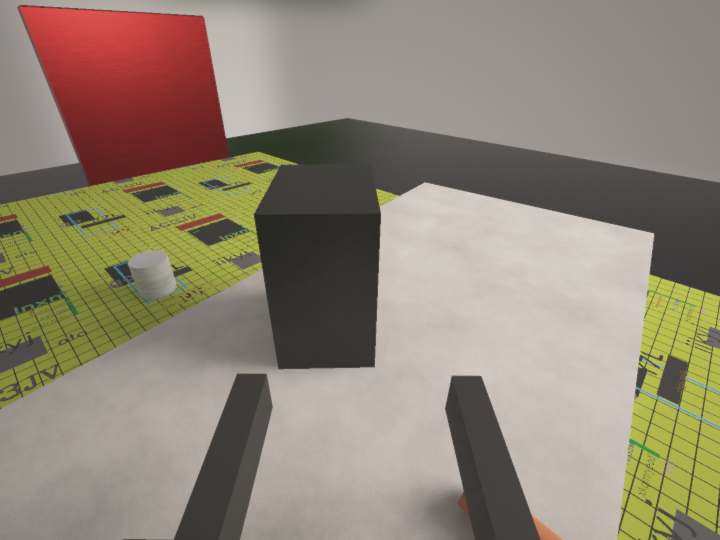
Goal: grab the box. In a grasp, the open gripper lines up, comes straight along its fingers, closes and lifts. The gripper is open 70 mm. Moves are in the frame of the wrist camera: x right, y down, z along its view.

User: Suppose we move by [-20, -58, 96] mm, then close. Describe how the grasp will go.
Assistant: It's held firmly, and lifts cleanly.

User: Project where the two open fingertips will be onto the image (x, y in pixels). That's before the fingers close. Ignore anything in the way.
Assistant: [276, 253] and [382, 254]

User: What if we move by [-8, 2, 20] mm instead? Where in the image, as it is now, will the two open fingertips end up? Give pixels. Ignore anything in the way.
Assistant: [264, 379] and [419, 380]

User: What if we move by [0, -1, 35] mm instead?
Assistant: [287, 364] and [430, 365]

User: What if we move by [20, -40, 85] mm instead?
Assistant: [336, 280] and [447, 281]

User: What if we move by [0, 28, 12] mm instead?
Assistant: [277, 445] and [440, 447]
